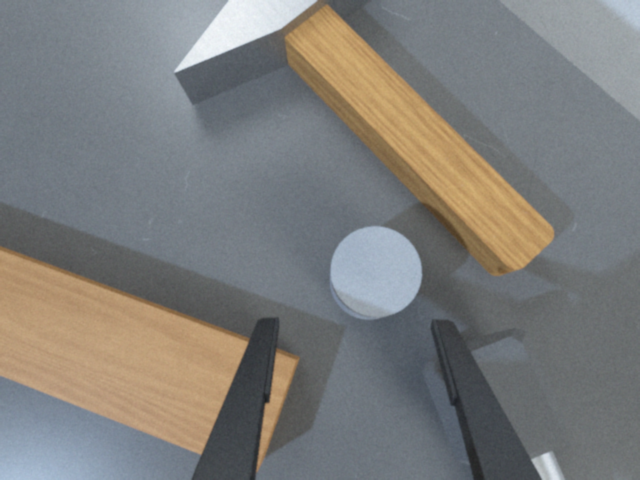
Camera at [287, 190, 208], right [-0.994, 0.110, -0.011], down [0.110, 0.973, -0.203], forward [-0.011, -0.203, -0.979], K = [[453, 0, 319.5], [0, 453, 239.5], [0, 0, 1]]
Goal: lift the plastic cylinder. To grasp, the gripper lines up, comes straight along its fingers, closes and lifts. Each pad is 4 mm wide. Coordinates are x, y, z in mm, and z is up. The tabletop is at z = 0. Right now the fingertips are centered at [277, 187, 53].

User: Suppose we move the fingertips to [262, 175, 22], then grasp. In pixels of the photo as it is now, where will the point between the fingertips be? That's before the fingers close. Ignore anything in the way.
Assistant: [383, 289]

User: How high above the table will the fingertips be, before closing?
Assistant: 22 mm

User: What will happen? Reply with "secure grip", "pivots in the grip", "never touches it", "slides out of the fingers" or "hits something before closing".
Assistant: secure grip
